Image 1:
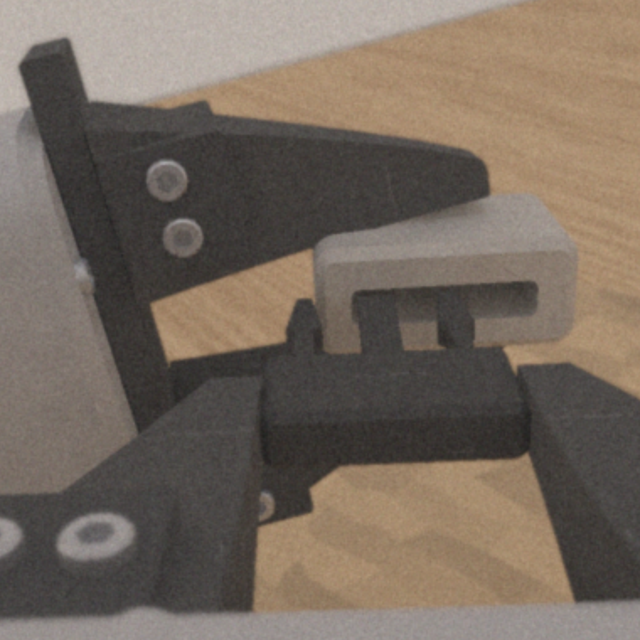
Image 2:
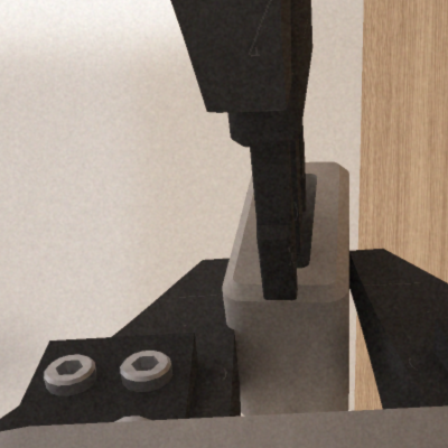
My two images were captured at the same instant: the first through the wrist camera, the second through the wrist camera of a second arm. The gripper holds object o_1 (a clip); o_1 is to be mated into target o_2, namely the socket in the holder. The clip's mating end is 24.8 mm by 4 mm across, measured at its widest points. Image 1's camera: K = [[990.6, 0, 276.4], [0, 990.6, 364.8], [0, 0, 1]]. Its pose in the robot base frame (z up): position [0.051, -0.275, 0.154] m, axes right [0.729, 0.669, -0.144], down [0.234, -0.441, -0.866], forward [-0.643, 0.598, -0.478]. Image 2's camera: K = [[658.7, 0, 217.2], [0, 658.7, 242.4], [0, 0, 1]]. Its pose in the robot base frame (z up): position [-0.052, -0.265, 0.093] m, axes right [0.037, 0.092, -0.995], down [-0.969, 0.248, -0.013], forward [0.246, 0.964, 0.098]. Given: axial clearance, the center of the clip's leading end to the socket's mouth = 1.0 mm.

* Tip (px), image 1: (375,307)
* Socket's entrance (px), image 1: (444,303)
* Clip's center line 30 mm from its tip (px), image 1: (390,407)
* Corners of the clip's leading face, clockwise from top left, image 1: (295,298), (455,290), (455,317), (297,324)
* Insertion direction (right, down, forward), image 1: [0.02, -0.43, 0.90]
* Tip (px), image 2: (287,246)
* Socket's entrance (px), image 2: (295,215)
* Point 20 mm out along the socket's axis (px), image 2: (288,83)
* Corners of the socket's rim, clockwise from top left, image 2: (283,174), (317,173), (309,268), (267,267)
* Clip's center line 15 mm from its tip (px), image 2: (280,145)
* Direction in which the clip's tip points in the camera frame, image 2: [0.11, 0.82, 0.56]
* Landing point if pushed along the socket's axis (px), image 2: (287,253)
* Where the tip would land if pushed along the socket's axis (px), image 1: (375,305)
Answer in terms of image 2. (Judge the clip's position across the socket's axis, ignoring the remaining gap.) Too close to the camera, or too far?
Too close.
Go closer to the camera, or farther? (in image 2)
Farther.
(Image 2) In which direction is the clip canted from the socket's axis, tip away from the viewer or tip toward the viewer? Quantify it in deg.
Away, 1 degree
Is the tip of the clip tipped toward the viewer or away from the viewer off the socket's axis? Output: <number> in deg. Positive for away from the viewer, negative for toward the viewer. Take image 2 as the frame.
1
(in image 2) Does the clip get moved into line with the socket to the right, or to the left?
right
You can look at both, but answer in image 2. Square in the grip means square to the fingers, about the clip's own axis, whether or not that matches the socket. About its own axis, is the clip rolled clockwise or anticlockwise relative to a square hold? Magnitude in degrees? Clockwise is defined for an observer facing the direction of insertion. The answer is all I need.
0 degrees
